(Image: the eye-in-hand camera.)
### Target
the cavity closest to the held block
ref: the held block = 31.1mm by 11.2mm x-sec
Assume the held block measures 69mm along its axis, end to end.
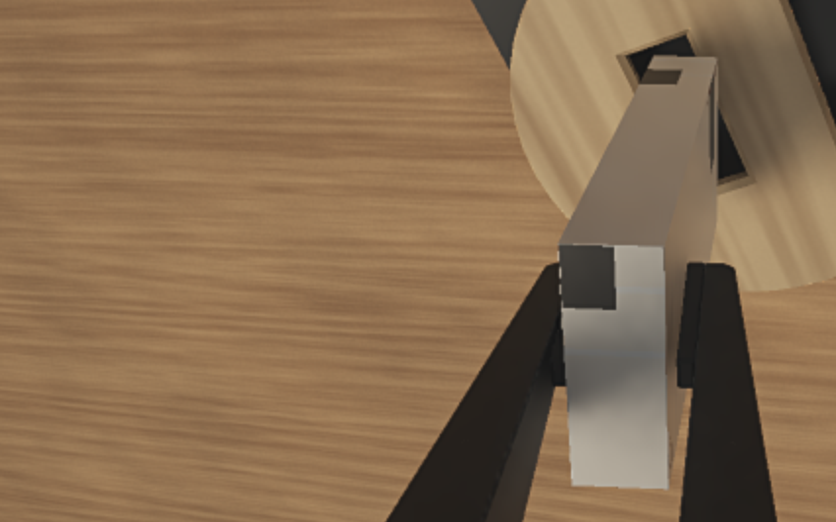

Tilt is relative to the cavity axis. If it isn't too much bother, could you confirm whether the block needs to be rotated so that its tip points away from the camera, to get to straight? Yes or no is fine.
No

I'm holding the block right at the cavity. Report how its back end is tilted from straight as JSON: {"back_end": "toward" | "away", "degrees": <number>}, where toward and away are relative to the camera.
{"back_end": "toward", "degrees": 8}

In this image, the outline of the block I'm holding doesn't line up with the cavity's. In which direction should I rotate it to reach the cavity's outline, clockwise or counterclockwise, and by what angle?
Counterclockwise, 21°.

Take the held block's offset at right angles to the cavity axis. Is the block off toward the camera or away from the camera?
away from the camera

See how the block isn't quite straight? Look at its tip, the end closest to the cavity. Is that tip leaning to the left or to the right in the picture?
Right
